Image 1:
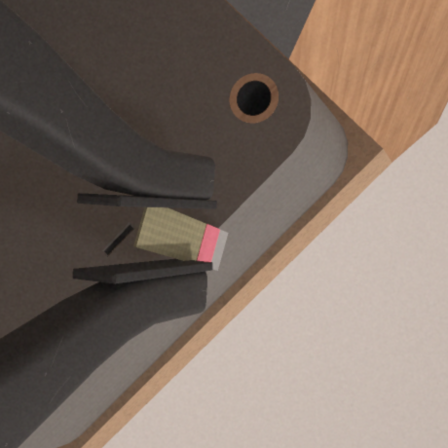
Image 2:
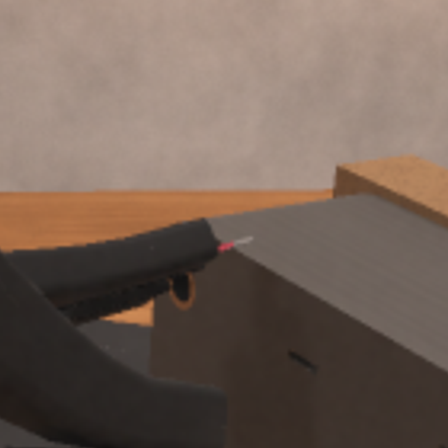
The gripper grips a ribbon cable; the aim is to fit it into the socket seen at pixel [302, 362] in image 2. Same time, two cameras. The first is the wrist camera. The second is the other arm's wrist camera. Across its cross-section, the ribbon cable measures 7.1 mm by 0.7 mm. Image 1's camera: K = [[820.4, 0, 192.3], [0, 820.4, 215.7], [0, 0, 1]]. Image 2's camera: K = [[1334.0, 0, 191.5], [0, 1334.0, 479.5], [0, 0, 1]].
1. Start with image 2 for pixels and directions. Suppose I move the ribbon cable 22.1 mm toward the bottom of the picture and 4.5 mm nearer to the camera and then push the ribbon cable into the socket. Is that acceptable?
No. Tilt the ribbon cable's rear end 6° toward the top of the picture and 3° nearer to the camera, pivoting on its leading end. Turn it 31° clockwise, as seen from its rear end. Then make that move, and push it straight in.

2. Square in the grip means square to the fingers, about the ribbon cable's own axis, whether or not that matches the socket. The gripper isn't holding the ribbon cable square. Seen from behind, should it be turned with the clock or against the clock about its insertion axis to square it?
It should be turned against the clock.

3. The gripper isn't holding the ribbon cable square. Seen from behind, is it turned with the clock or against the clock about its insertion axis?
It's turned with the clock.
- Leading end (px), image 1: [221, 251]
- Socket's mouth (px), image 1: [118, 239]
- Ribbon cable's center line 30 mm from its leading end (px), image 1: [147, 225]
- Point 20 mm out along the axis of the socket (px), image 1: [70, 232]
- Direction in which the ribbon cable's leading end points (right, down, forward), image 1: [0.40, 0.17, 0.90]
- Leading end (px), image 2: [242, 242]
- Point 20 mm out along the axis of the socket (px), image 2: [207, 384]
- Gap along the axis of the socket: 4.5 mm
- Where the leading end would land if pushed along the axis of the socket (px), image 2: [263, 238]
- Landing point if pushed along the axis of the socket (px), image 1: [228, 252]

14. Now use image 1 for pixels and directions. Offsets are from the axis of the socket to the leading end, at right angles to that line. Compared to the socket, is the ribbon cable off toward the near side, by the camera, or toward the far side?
Toward the near side, 22.6 mm.

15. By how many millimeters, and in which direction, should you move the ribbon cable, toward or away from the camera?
22.6 mm away from the camera
